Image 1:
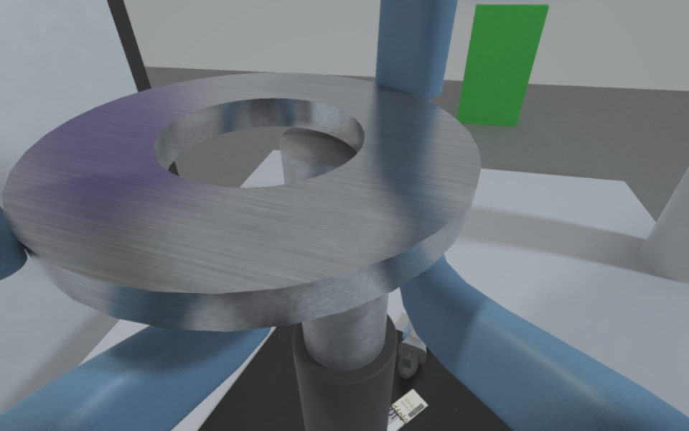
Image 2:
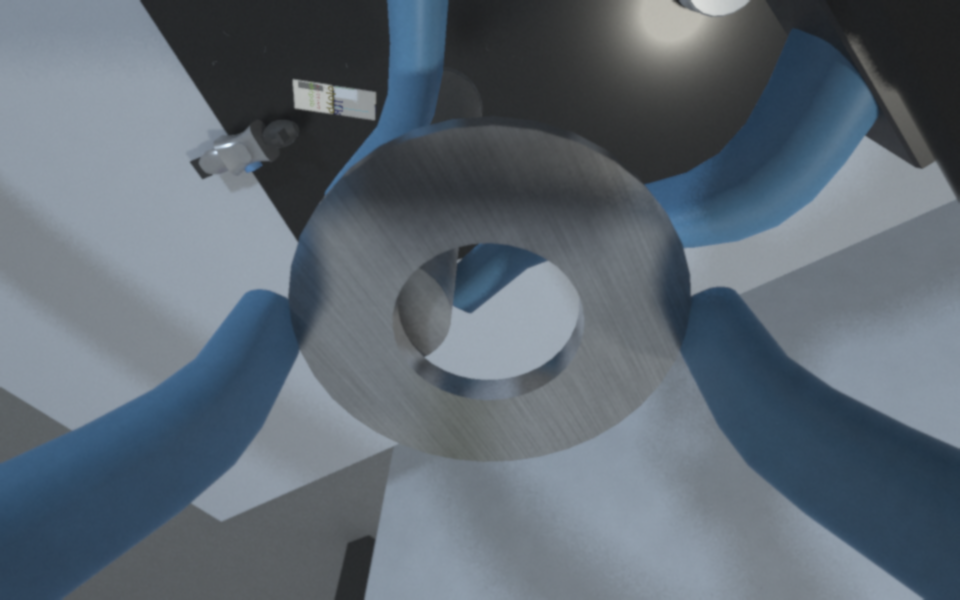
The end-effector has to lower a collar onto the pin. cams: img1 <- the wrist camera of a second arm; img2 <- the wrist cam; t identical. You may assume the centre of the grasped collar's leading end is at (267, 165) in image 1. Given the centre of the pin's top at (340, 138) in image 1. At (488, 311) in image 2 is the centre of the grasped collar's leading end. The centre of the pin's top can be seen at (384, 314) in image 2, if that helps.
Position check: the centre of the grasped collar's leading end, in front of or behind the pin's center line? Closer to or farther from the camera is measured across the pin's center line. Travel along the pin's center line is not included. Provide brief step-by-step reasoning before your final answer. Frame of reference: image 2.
Image 2: leading end at (488, 311), pin at (384, 314)
Image 1: leading end at (267, 165), pin at (340, 138)
Let g be the gap along the axis, d the offset away from image 2's camera, and s the offset to the right in image 2
s ≈ 17.3 mm
In image 2 it looks -5.2 mm out along the axis: 0.62 g + 0.78 d - 0.12 s = -5.2
In image 1 it looks -3.9 mm out along the axis: 0.92 g + 0.33 d - 0.21 s = -3.9
Solving: g = 1.6 mm, d = -5.3 mm
Final answer: in front

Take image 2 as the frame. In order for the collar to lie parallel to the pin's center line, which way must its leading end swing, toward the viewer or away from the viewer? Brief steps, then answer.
Leading end at (488, 311)
10 mm back along its center line: (487, 347)
If it were straight, that would be at (487, 349)
The difference has a component of 2.3 px toward the viewer
At about 5.1 px/mm, that's 2.3 / 5.1 = 0.5 mm
Its back end leans asin(0.5 / 10) = 3° that way, so its leading end points away from the viewer
Final answer: toward

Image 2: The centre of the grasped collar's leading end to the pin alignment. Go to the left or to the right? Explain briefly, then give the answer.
Leading end at (488, 311), pin at (384, 314)
Gap along the axis ≈ 1.5 mm
Pushed straight on, it lands at (488, 305)
Its miss has a component of 101.1 px to the right
Scale that way ≈ 5.84 px/mm
Offset = 101.1 / 5.84 = 17.3 mm
Final answer: left

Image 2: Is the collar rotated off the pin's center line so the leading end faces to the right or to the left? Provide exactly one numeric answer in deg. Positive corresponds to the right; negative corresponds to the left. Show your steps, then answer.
Leading end at (488, 311)
10 mm back along its center line: (487, 347)
If it were straight, that would be at (487, 349)
The difference has a component of 0.6 px to the left
At about 6.56 px/mm, that's 0.6 / 6.56 = 0.1 mm
Its back end leans asin(0.1 / 10) = 1° that way, so its leading end points to the right
Final answer: 1

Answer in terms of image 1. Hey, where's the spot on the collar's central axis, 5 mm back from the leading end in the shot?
(263, 135)

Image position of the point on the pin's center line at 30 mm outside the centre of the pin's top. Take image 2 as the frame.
(344, 456)

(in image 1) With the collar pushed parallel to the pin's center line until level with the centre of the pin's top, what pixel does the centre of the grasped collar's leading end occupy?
(268, 173)

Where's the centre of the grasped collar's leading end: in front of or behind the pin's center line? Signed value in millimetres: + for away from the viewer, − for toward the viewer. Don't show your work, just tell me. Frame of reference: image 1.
-12.5

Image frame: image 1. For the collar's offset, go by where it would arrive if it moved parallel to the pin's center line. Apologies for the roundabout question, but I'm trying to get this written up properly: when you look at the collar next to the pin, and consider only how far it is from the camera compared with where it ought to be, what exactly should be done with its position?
Move it farther from the camera
